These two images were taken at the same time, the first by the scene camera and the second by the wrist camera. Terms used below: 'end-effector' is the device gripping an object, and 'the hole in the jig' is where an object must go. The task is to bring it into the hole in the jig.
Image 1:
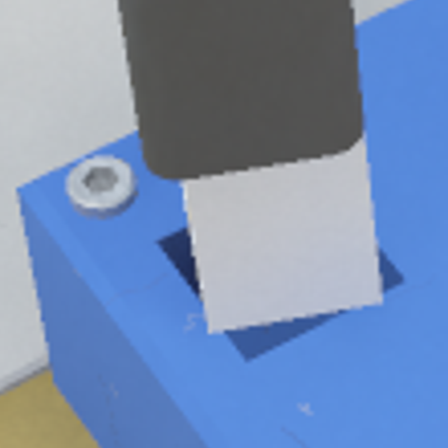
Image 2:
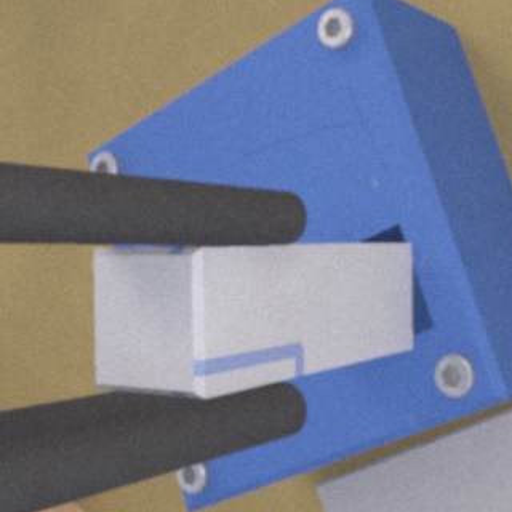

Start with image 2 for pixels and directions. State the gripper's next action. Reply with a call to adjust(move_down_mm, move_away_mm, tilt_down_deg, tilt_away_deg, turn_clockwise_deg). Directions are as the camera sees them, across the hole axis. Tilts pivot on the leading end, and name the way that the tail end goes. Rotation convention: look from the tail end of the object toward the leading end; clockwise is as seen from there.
adjust(-0.1, -0.3, -1, 0, -22)

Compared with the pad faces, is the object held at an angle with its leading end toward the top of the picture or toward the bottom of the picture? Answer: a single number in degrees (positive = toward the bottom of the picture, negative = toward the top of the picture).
-1.2

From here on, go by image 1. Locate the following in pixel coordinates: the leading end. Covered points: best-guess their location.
[283, 257]

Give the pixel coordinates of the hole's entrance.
[280, 261]

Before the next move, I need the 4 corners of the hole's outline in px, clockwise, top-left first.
[155, 242], [313, 164], [406, 280], [247, 362]

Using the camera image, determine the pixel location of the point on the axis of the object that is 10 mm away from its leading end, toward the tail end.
[273, 181]

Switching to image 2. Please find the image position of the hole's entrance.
[373, 293]

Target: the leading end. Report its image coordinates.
[370, 294]

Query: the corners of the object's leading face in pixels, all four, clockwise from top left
[331, 248], [409, 248], [410, 342], [332, 338]

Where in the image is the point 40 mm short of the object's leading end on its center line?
[145, 321]

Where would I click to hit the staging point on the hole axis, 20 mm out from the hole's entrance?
[280, 301]

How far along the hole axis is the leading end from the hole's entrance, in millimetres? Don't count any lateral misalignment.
0 mm

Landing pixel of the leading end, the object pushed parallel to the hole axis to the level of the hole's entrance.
[371, 294]

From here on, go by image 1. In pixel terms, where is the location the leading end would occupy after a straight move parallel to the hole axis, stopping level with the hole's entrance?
[283, 260]
